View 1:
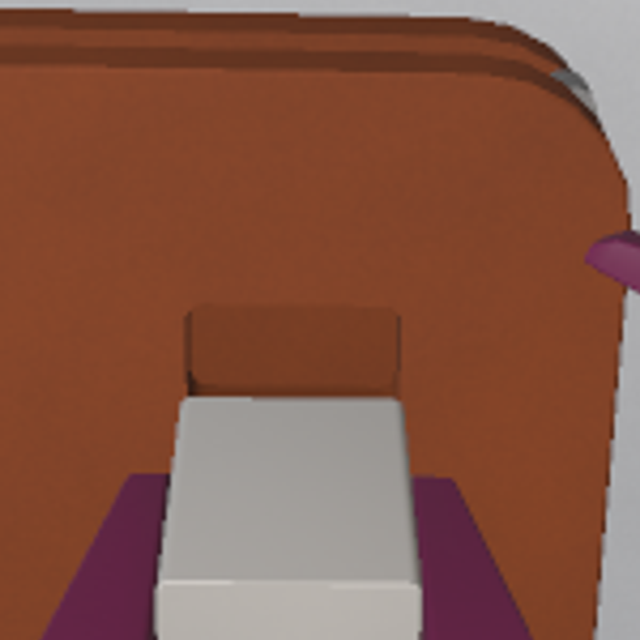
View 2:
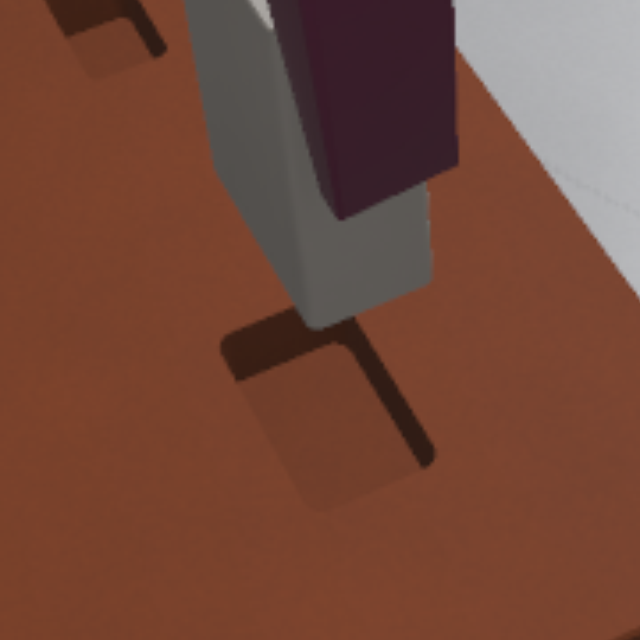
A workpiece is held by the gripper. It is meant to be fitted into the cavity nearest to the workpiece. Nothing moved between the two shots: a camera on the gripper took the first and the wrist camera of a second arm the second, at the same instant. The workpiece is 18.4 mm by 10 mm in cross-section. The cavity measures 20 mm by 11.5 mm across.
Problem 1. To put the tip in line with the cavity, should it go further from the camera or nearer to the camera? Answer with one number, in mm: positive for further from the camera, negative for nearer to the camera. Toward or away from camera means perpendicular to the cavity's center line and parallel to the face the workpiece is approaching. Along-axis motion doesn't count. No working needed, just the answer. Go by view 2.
-0.5
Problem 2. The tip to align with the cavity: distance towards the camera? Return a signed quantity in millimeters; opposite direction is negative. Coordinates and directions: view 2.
0.5
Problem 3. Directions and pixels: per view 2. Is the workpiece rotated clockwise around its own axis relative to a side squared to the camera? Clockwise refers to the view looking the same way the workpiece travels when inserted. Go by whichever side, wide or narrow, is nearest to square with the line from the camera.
No
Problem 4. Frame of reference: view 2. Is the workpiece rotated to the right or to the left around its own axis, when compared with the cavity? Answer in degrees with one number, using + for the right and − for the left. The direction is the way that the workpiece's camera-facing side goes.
0.0
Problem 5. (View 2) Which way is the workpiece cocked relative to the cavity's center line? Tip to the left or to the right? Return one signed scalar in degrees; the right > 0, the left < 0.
0.0
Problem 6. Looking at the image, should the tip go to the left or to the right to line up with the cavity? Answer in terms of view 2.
Left
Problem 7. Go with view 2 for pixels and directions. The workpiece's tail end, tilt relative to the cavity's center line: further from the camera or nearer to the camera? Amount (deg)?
0.0°
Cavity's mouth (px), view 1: (293, 362)
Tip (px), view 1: (291, 451)
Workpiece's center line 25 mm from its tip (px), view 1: (289, 608)
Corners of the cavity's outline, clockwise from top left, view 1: (185, 303), (402, 306), (398, 419), (186, 416)
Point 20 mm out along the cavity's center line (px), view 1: (292, 459)
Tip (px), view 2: (320, 221)
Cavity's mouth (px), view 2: (325, 398)
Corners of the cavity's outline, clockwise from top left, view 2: (212, 339), (336, 288), (443, 460), (312, 518)
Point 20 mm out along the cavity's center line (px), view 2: (304, 243)
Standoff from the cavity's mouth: 21.6 mm
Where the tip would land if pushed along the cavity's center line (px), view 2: (341, 391)
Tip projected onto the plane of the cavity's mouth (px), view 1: (293, 347)
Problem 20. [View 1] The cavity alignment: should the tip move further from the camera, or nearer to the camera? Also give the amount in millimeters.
Further, 1.5 mm
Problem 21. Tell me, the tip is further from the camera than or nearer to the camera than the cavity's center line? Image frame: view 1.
Nearer
